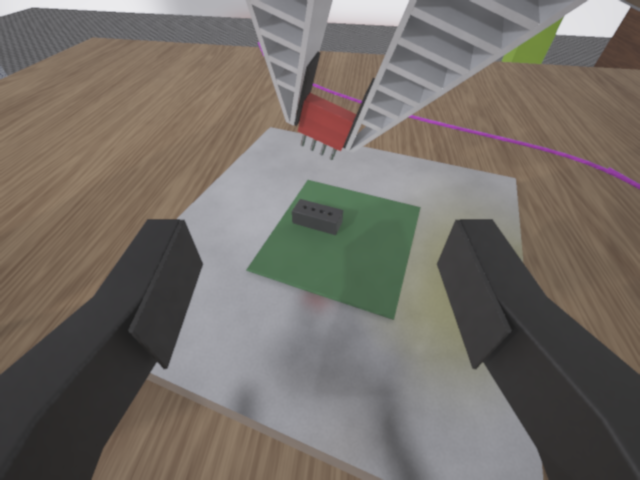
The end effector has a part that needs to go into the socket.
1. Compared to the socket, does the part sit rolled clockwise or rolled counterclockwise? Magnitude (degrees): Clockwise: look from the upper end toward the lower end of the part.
2° counterclockwise
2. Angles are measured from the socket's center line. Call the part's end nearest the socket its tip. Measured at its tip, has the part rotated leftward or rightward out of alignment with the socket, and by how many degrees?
Leftward, 13°
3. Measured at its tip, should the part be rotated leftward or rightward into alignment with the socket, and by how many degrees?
Rightward, 13°
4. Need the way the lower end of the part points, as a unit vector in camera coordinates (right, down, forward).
[-0.24, 0.46, 0.86]
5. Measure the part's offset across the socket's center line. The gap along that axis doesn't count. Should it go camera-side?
No.
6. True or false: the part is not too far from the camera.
True
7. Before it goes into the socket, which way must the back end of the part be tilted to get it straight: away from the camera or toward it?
The back end must be tilted 14° away from the camera.
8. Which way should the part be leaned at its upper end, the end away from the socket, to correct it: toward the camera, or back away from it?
Back away from it
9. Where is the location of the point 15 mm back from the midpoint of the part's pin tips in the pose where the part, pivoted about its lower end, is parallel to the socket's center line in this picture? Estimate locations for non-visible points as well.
[317, 121]
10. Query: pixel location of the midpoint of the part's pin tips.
[316, 151]
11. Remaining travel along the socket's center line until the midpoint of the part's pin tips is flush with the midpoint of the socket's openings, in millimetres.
38.7 mm
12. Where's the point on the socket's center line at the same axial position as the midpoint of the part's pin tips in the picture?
[318, 149]
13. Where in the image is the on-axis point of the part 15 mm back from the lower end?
[324, 127]
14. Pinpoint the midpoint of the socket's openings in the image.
[317, 210]
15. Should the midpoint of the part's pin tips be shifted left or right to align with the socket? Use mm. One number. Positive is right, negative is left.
+0.8
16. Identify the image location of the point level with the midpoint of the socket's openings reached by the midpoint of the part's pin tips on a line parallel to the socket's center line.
[316, 212]
